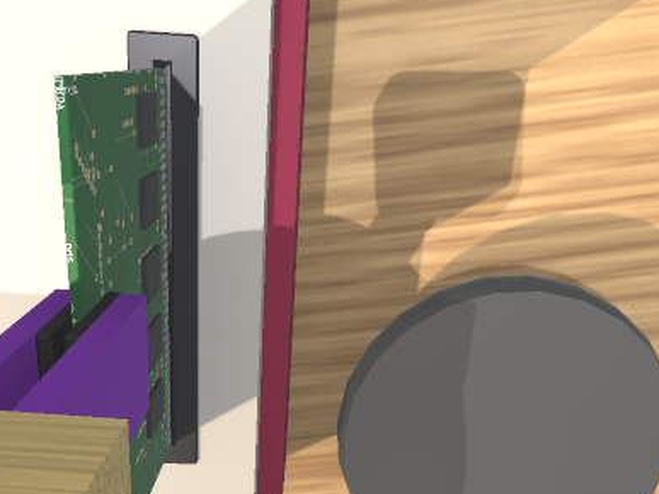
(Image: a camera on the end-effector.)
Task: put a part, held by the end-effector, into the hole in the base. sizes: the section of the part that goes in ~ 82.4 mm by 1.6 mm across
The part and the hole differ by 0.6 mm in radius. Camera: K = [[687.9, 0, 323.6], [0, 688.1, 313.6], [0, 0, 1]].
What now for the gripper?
It's lined up and straight, so slide it straight in.
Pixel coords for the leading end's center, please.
(164, 276)
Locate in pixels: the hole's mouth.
(165, 272)
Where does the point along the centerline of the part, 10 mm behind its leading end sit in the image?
(151, 291)
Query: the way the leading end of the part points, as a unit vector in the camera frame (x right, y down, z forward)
[0.03, -0.35, 0.93]
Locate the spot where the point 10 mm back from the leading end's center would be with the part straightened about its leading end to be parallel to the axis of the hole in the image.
(153, 291)
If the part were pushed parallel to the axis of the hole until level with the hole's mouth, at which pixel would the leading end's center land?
(166, 273)
